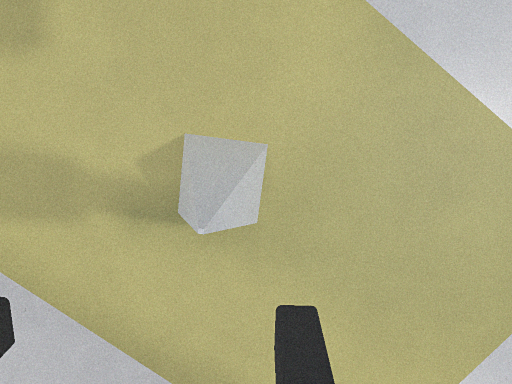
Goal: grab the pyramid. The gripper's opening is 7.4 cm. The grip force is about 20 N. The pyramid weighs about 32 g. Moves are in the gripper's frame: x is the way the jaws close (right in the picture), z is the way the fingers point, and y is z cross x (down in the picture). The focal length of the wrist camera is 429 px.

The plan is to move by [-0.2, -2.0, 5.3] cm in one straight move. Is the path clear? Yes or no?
Yes

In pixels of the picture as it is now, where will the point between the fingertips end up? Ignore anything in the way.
[173, 202]

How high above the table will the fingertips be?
3.3 cm
